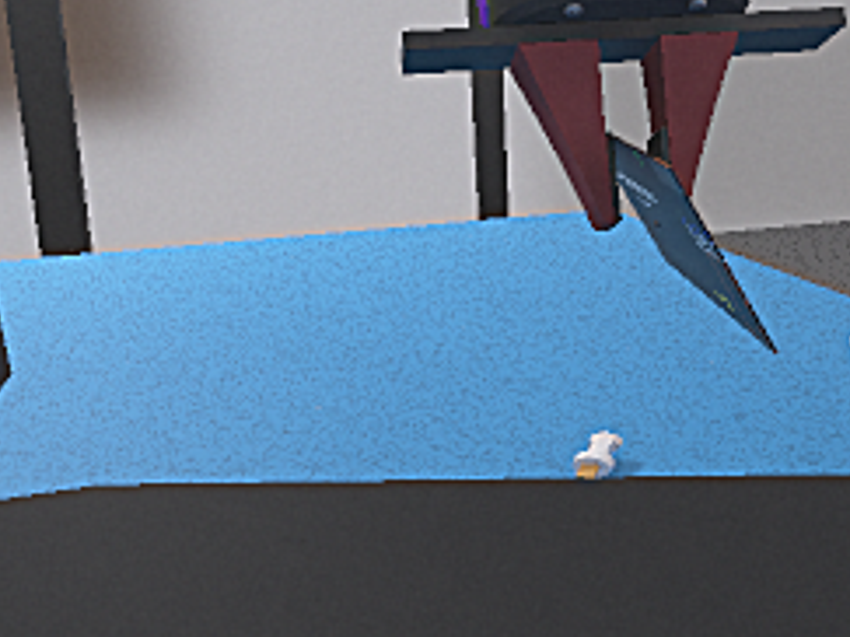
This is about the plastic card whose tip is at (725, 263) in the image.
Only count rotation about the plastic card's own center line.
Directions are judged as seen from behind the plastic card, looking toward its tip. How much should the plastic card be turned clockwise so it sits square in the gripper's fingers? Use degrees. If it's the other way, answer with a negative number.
-30
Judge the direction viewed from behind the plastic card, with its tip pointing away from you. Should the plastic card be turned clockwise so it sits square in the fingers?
no
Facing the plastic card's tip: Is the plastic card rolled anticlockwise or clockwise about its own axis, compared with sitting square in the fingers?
anticlockwise
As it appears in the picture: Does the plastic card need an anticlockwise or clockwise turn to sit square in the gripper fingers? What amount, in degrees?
30° clockwise
